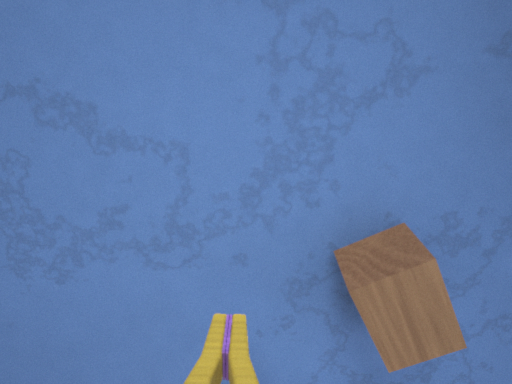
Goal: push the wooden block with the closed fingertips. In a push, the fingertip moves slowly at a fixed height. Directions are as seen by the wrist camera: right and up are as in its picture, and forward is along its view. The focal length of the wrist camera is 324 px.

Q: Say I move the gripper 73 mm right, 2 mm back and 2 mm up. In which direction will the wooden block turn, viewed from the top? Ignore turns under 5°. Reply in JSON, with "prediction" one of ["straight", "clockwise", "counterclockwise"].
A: {"prediction": "counterclockwise"}

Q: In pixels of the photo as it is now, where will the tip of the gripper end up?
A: (404, 324)

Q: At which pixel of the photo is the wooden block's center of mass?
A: (396, 296)
